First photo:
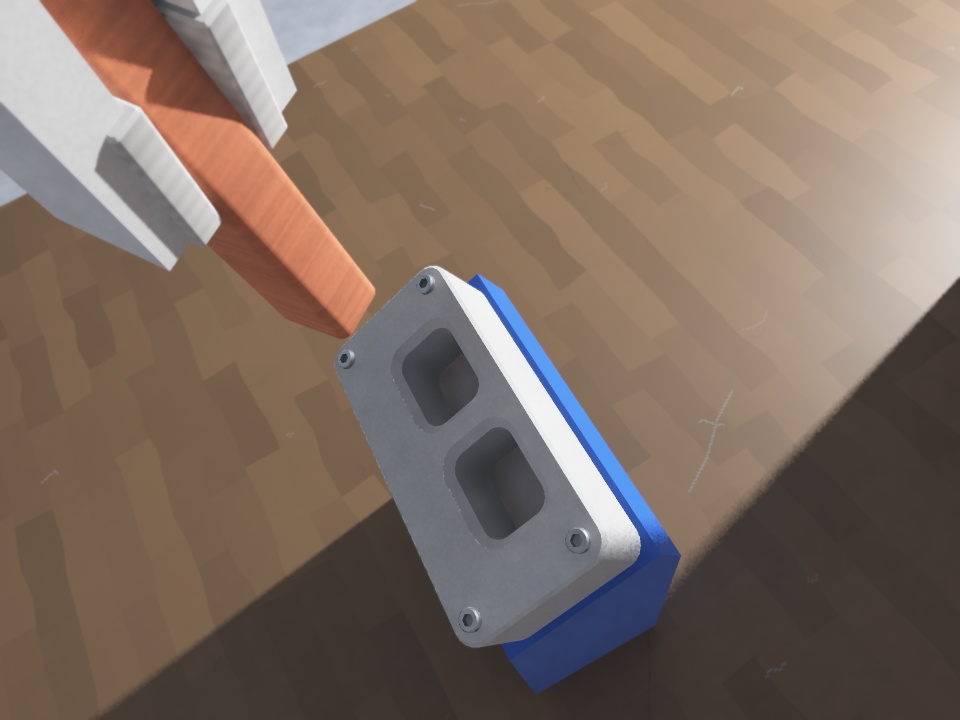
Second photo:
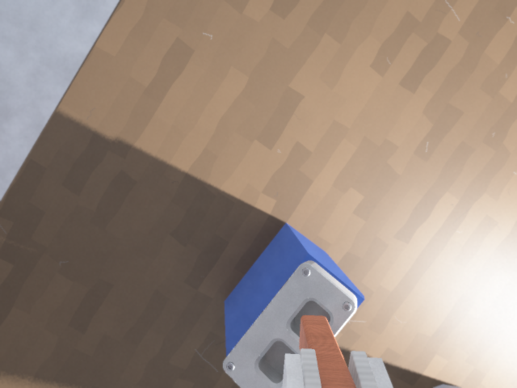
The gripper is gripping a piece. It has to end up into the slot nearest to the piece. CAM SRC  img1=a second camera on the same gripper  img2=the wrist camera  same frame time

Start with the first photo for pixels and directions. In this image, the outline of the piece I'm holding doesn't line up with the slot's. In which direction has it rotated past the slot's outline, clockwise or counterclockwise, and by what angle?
Counterclockwise, 35°.
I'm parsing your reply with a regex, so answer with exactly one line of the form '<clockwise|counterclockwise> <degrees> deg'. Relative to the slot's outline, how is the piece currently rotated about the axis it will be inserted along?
counterclockwise 35 deg
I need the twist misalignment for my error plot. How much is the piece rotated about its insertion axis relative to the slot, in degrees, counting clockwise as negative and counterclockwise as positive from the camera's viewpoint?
35°
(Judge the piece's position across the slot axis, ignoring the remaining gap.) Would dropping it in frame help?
Yes
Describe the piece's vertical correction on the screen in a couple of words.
Move it down
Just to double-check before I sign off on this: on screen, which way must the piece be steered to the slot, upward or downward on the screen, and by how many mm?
Downward, 5.6 mm
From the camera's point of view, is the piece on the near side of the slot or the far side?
The far side.
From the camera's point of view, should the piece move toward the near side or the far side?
Toward the near side.
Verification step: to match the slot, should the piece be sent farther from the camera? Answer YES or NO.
NO
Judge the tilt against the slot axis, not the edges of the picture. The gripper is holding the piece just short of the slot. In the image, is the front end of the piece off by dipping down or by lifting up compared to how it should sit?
down
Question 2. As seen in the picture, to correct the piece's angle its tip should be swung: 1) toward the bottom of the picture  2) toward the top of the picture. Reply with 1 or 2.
2
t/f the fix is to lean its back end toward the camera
false
